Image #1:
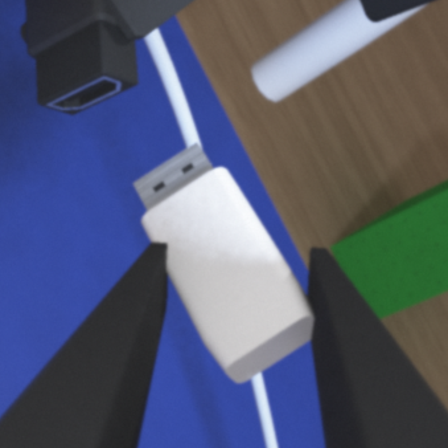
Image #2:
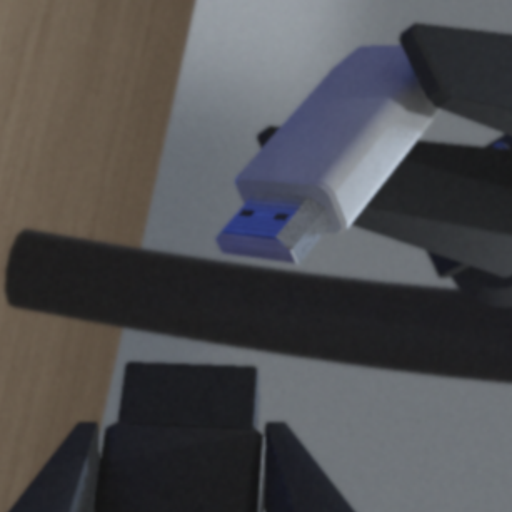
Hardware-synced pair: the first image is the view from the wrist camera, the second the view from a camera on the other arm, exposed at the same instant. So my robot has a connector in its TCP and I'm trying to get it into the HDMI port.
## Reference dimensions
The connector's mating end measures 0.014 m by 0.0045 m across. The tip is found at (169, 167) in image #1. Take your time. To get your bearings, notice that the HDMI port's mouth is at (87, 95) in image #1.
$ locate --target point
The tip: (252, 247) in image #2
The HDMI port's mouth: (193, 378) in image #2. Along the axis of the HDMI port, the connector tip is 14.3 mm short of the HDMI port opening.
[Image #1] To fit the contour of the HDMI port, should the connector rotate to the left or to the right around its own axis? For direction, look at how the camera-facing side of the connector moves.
Left
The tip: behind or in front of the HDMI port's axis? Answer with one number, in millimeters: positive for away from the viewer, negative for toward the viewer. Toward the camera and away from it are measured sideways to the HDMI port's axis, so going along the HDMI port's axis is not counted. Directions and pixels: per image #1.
+3.1
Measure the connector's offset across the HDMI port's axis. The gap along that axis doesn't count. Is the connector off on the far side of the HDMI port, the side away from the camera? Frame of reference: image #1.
Yes
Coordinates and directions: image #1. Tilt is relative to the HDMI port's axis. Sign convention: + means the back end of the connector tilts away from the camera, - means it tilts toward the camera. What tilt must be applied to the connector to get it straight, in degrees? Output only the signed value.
+24
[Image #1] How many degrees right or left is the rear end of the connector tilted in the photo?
18° right.
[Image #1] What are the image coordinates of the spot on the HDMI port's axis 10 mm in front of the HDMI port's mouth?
(90, 145)
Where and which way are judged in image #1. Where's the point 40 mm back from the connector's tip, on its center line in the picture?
(266, 336)
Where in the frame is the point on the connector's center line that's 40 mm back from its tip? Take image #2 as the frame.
(394, 78)
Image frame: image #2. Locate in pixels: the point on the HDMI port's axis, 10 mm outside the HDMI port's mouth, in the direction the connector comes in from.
(199, 319)
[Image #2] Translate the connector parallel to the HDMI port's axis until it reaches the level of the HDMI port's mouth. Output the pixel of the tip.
(246, 334)
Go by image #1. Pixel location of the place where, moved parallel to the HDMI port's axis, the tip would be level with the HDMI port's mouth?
(162, 97)
